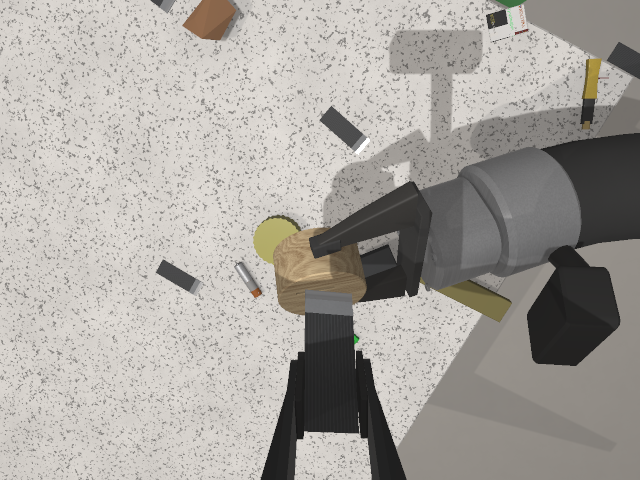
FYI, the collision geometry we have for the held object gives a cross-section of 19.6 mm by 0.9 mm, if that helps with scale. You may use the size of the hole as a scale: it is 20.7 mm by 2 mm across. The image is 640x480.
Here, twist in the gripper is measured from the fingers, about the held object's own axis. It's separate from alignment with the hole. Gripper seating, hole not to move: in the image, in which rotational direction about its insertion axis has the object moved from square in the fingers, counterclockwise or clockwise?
Clockwise
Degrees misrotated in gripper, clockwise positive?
+13°
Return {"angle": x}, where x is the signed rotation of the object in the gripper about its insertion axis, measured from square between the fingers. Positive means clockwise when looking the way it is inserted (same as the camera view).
{"angle": 13}
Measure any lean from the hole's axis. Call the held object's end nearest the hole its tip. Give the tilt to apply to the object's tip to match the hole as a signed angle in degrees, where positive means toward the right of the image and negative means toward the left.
-8°
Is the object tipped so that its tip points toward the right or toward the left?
Its tip points toward the right.
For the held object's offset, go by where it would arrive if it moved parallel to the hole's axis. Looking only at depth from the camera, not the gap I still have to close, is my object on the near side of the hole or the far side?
It's on the near side.
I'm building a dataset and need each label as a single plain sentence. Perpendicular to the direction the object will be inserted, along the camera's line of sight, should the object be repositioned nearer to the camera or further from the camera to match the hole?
It should be repositioned further from the camera.
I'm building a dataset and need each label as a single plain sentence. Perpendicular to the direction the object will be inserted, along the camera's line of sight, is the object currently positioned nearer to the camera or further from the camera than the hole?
It is positioned nearer to the camera.
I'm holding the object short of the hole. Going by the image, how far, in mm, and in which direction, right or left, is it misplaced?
5.8 mm, right
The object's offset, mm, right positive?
5.8 mm
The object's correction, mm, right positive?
-5.8 mm
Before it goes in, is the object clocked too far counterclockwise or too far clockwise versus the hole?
clockwise
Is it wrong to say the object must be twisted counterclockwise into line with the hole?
No
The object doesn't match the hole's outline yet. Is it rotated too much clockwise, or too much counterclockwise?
It's rotated too much clockwise.
